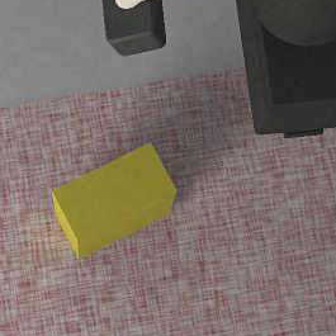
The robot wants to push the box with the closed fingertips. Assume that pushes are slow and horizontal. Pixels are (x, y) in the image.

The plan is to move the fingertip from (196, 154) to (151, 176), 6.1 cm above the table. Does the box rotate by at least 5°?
No.
